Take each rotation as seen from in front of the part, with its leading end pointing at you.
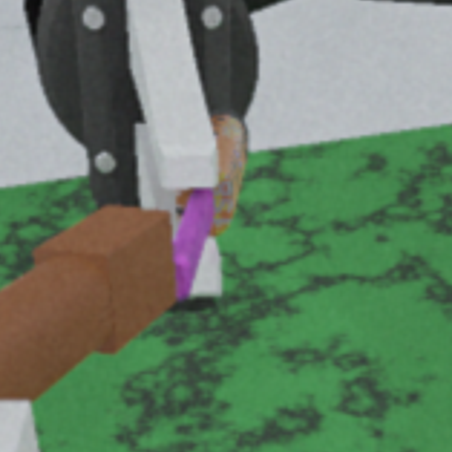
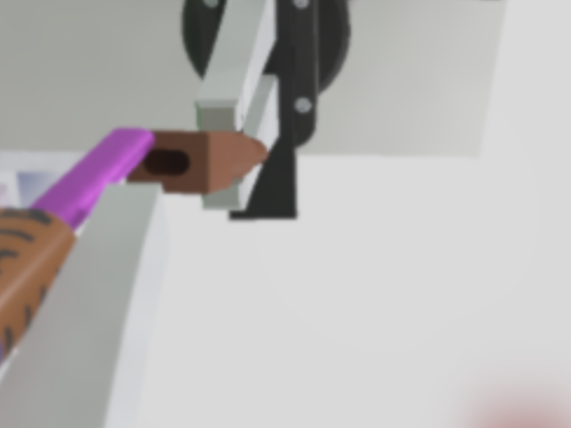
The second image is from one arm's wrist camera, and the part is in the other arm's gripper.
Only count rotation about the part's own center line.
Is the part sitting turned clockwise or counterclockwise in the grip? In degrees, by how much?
Clockwise, 0.1 degrees
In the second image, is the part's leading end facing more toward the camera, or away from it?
Toward
